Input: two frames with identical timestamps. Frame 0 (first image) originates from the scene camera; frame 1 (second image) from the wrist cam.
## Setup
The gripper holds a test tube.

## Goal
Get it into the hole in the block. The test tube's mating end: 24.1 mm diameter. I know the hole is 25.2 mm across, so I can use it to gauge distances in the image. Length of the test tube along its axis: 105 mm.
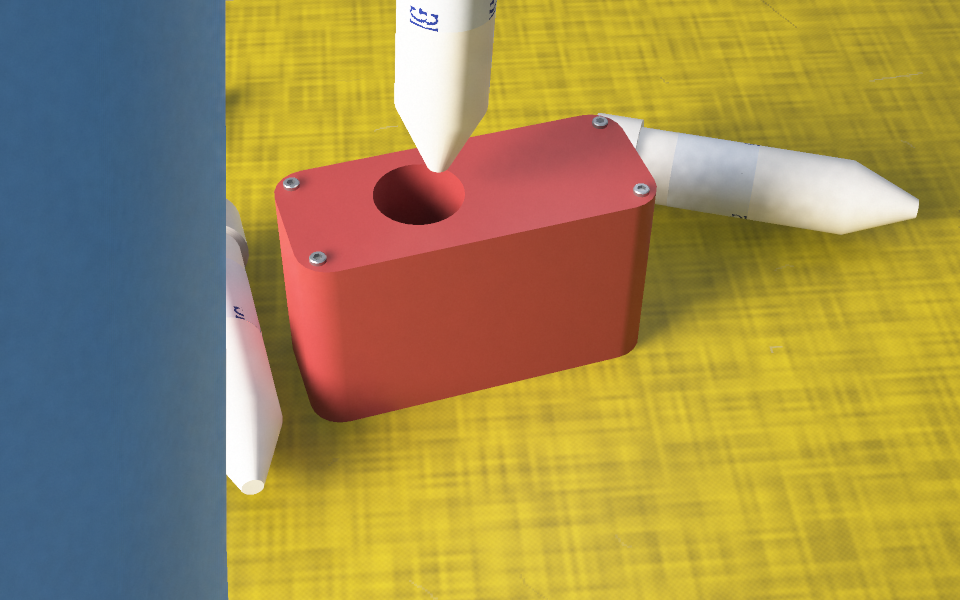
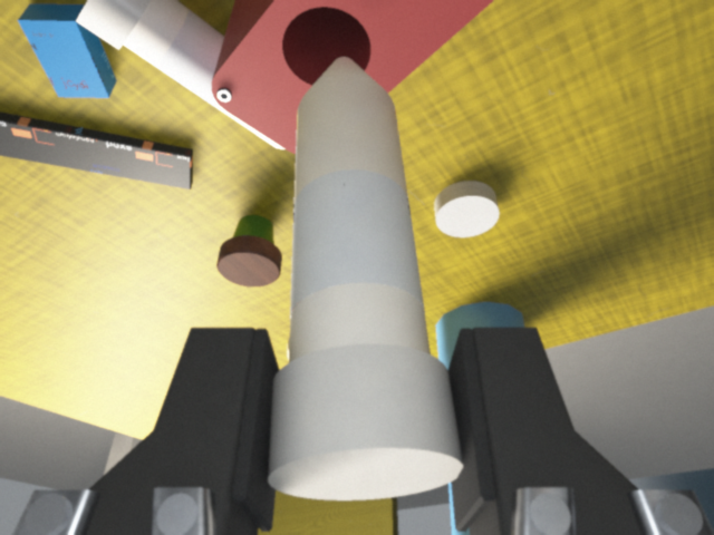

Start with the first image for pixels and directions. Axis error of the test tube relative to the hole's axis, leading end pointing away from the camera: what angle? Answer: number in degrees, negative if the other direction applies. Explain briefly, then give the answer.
If it were straight, the test tube would be seen about 50° from end-on
It's seen about 49° from end-on
Its rear end leans 50 - 49 = 1° toward the camera, so its leading end points away from the camera
Answer: 1
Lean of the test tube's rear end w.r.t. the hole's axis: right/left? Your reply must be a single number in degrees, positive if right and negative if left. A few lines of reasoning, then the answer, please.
Leading end at (438,164)
50 mm back along its center line: (446,9)
If it were straight, that would be at (436,6)
The difference has a component of 9.9 px right
At about 4.13 px/mm, that's 9.9 / 4.13 = 2.4 mm
Its rear end leans asin(2.4 / 50) = 3° that way, so its leading end points left
Answer: 3
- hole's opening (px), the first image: (418,193)
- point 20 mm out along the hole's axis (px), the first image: (417,136)
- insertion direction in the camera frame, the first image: [-0.01, 0.70, 0.71]
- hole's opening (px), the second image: (326,50)
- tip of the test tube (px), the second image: (343,67)
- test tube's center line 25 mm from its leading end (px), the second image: (347,127)
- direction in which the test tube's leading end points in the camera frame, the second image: [-0.05, -0.81, 0.59]
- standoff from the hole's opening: 11.0 mm
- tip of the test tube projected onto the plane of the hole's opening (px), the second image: (344,44)
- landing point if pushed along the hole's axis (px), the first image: (438,195)
